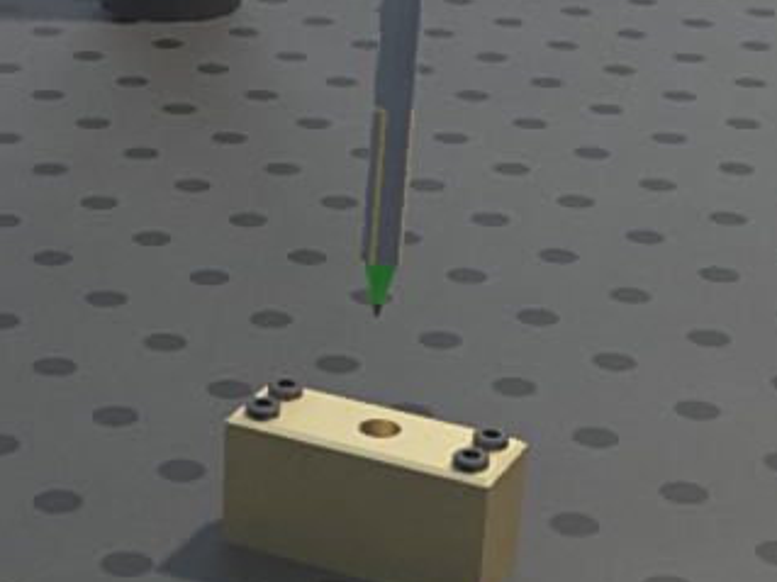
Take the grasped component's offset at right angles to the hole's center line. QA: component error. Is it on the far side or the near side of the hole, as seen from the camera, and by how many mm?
Far side, 1.6 mm
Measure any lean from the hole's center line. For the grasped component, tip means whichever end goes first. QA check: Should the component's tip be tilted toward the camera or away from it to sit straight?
The tip should be tilted 2° away from the camera.
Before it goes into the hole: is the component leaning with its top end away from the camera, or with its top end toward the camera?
away
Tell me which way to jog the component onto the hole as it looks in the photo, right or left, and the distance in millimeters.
Right, 1.9 millimeters
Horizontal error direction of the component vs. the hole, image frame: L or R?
L
